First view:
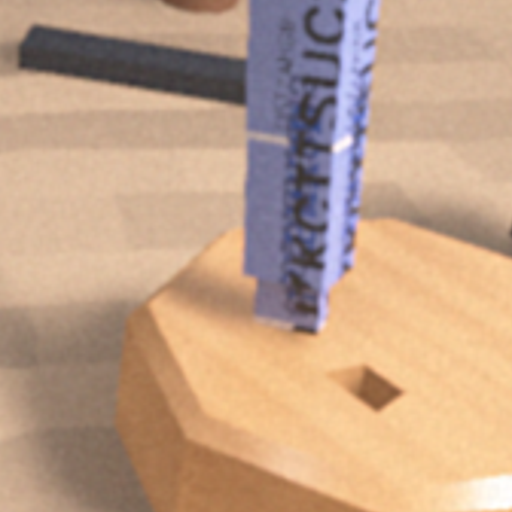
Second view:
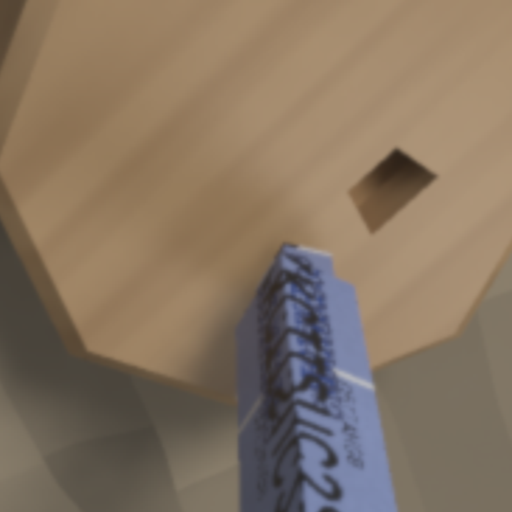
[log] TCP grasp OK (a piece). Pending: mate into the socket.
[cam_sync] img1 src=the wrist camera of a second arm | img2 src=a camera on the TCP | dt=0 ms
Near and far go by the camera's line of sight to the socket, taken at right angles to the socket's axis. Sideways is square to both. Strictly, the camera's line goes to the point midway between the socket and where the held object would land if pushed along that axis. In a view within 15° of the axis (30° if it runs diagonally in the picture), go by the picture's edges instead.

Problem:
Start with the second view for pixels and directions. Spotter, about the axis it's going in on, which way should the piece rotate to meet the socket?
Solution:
Clockwise
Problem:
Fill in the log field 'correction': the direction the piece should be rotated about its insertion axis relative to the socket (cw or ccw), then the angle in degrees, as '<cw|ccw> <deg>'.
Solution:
cw 22
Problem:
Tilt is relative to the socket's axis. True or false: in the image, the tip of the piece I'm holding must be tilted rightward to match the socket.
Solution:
False
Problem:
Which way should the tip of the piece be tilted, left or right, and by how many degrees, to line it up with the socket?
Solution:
Left, 11 degrees
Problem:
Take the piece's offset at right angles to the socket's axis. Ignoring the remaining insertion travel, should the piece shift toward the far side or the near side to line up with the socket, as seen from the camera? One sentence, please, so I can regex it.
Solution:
It should shift toward the near side.
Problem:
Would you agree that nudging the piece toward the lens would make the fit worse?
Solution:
No
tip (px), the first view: (294, 322)
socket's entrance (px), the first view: (367, 385)
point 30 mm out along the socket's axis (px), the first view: (430, 95)
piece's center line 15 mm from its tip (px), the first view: (303, 176)
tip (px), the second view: (290, 272)
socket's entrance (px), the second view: (388, 188)
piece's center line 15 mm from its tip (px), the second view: (301, 377)
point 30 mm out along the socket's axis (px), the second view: (499, 371)
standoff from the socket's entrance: 0.7 mm
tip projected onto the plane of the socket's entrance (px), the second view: (289, 268)
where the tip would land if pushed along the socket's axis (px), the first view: (293, 328)
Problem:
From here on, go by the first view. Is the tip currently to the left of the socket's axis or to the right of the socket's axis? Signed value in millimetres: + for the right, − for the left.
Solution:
-8.1
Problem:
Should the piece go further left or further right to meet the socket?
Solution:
right
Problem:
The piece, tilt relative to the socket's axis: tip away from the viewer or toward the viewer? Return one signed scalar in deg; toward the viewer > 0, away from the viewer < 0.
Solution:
+8
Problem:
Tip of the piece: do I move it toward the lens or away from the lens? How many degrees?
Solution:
Away from the lens, 8°
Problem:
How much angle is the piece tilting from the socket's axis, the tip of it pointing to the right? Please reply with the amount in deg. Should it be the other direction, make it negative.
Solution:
+7
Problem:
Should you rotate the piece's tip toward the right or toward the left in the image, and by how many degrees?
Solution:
Toward the left, 7°
